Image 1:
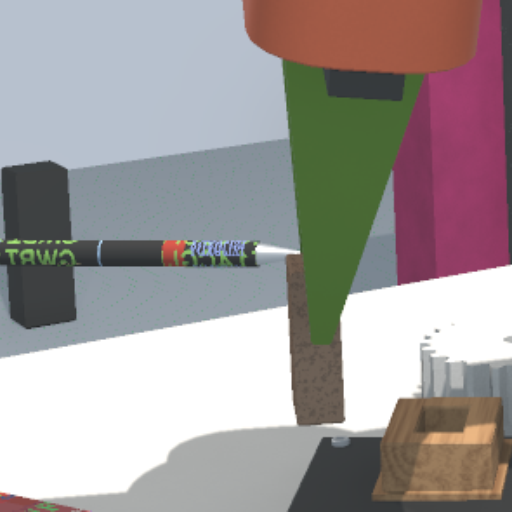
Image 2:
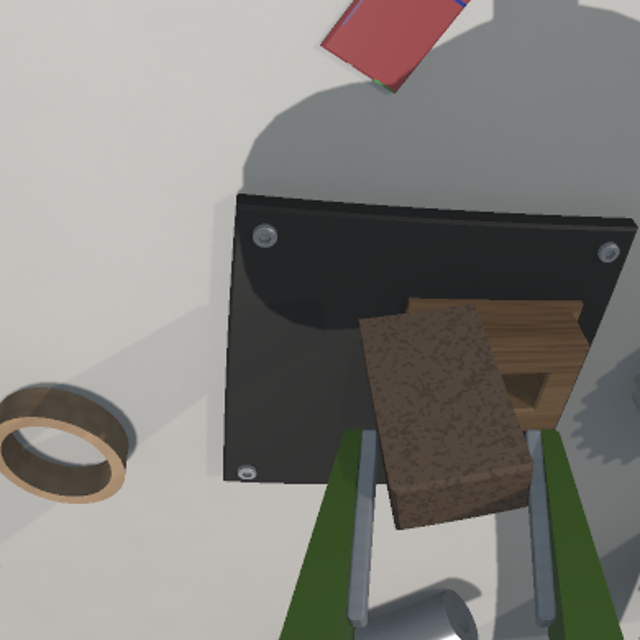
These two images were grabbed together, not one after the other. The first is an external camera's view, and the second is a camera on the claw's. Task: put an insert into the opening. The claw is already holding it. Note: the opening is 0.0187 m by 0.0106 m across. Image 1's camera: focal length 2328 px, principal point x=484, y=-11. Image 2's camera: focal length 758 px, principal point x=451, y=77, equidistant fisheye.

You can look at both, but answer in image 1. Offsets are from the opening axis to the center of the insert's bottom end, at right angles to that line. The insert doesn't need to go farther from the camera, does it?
Yes, it does.

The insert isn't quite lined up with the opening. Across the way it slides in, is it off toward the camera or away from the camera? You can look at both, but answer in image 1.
toward

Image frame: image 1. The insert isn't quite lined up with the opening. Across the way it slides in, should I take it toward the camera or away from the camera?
away

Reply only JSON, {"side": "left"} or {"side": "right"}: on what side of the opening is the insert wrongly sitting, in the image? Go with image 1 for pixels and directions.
{"side": "left"}

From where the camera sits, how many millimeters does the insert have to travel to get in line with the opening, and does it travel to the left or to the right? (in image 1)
27.7 mm, to the right
